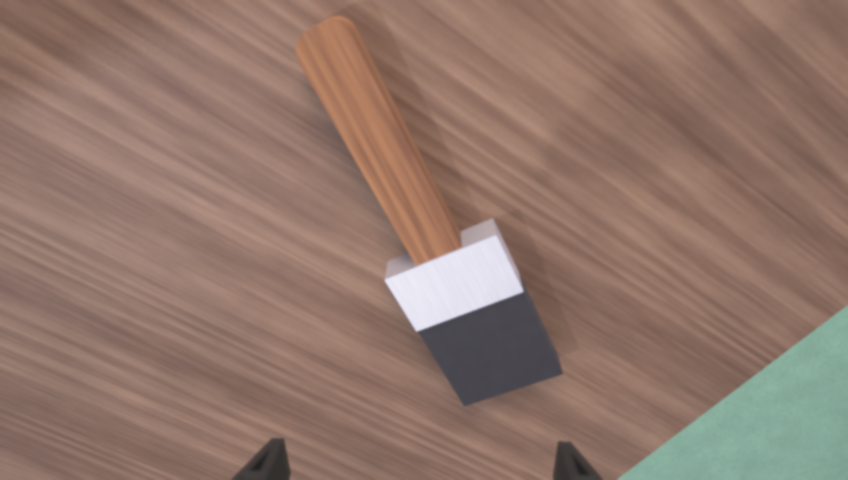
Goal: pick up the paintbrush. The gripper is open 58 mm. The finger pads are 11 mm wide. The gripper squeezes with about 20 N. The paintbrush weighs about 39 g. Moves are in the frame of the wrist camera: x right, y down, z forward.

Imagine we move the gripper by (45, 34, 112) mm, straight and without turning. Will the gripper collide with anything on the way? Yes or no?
No
